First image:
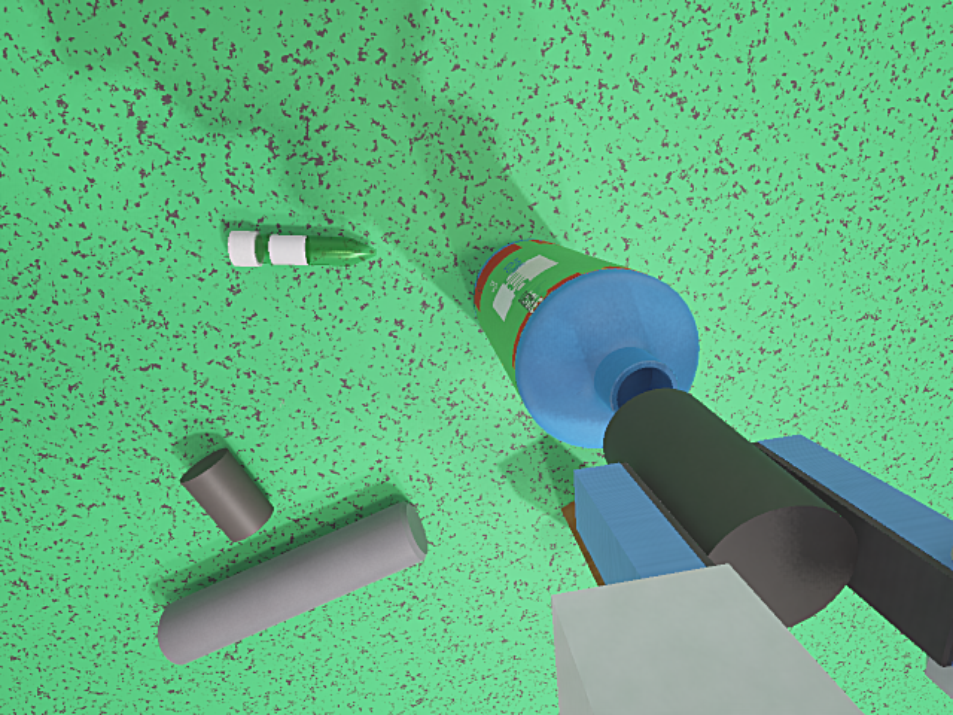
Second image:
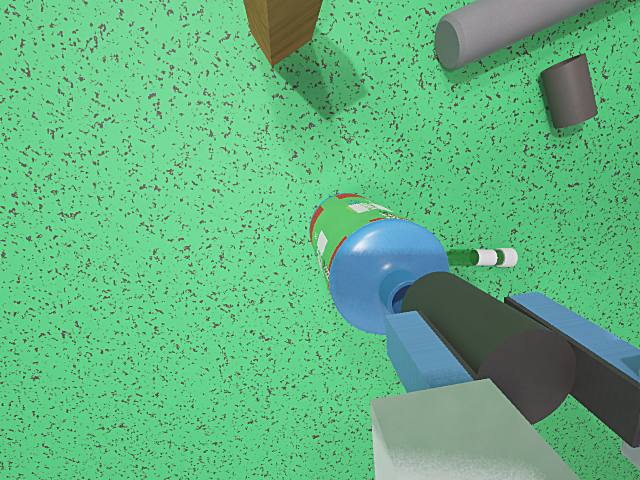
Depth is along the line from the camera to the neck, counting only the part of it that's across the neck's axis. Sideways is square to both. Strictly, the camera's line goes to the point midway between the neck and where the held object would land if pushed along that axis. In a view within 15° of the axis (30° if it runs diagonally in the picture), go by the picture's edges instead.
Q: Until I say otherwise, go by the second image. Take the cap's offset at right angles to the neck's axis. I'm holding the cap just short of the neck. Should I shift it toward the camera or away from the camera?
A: I should shift it away from the camera.

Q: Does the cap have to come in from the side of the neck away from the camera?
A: No

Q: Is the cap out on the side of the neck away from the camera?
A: No

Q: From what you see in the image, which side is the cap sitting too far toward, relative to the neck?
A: The right

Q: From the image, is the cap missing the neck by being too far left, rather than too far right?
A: No

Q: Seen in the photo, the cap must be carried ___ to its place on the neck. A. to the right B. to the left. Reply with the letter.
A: B

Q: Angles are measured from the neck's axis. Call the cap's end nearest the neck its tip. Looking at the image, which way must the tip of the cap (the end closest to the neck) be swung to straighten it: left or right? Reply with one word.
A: right

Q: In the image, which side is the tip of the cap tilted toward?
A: Left
